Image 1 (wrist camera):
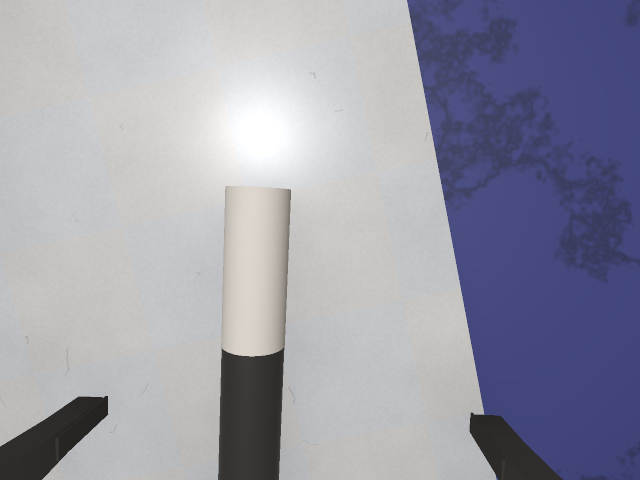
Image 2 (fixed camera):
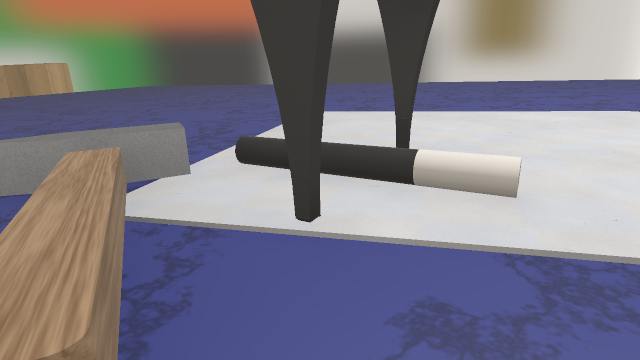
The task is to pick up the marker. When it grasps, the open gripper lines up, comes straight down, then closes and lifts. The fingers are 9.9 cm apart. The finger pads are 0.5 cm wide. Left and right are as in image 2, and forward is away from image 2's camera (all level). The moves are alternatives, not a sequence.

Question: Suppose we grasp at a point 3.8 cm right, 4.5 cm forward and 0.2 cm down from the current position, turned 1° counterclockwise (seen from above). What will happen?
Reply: A finger hits the marker on the way in.

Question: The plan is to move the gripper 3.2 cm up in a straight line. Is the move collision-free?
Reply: Yes

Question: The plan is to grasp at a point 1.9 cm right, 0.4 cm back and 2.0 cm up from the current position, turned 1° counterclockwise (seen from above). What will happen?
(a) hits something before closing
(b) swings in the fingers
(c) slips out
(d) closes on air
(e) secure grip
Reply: d
